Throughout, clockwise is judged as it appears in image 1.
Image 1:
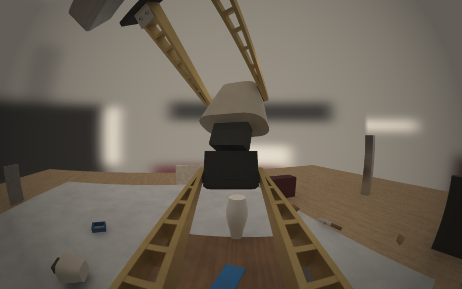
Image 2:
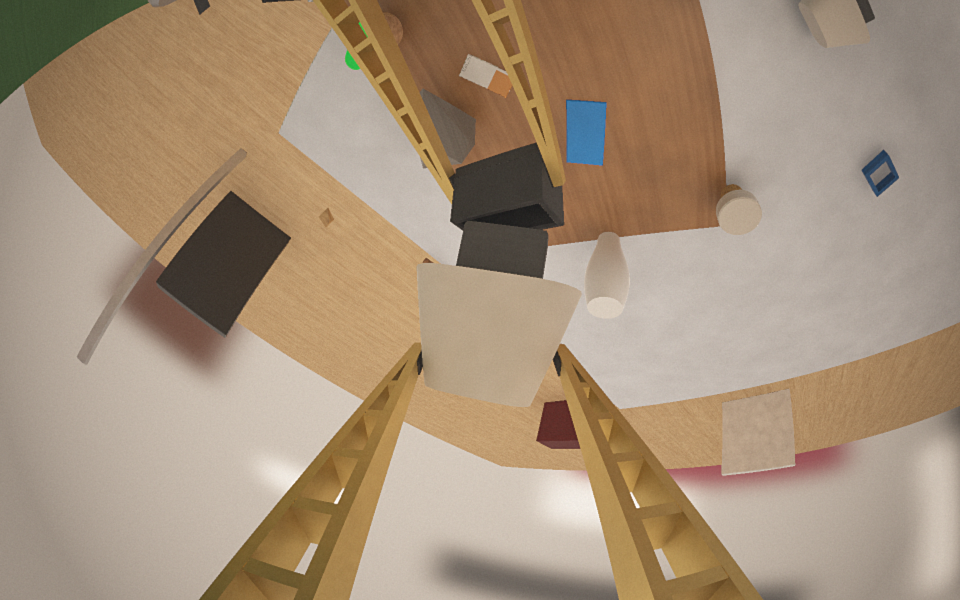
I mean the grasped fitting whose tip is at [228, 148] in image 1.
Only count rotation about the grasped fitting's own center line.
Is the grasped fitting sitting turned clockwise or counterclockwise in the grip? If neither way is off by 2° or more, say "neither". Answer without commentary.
Clockwise
